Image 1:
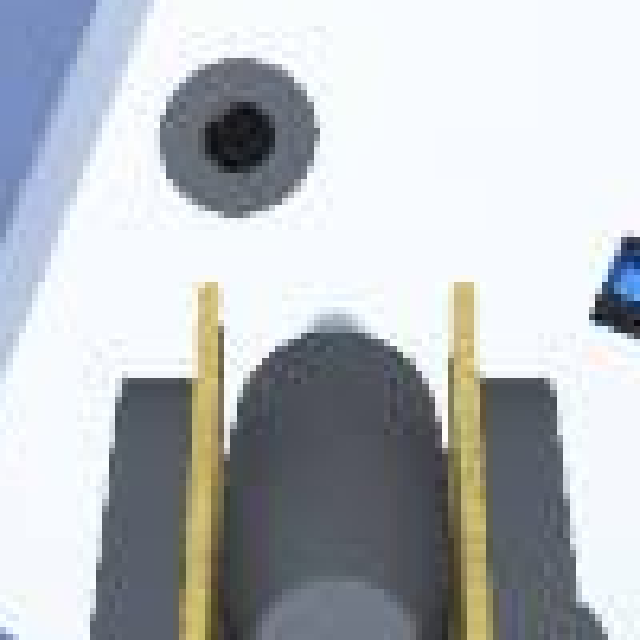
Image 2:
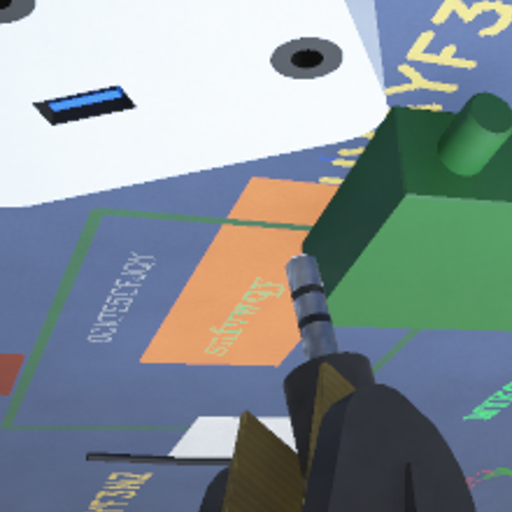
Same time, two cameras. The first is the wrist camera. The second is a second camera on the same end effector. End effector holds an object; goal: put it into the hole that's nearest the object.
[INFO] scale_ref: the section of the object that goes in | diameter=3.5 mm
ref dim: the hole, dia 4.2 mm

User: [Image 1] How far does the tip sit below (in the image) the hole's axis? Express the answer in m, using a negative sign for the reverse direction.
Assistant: 0.0040

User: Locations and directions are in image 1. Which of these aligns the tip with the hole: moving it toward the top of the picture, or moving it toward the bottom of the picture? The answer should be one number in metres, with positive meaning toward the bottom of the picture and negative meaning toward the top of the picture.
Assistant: -0.0040

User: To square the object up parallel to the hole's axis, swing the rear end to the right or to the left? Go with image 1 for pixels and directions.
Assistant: Right
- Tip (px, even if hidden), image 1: (336,341)
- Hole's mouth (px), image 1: (238,137)
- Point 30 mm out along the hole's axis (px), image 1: (335,265)
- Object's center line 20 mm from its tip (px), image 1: (336,472)
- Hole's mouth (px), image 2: (307,58)
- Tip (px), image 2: (299,260)
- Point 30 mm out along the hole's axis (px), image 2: (324,276)
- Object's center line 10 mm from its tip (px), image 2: (319,340)
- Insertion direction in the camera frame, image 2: [-0.13, -0.82, 0.56]
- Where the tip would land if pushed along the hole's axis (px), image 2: (285,45)
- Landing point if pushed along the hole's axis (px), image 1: (242,206)

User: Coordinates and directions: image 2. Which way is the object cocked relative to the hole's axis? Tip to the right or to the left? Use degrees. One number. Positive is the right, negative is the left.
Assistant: -8

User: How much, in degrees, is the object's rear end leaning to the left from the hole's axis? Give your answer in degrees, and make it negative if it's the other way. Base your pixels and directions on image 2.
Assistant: -8

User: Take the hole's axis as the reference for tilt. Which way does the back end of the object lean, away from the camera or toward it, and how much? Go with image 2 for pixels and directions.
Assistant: Toward the camera, 7 degrees.

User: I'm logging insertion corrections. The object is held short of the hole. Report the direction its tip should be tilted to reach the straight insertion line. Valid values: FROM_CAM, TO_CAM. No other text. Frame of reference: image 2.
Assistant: TO_CAM
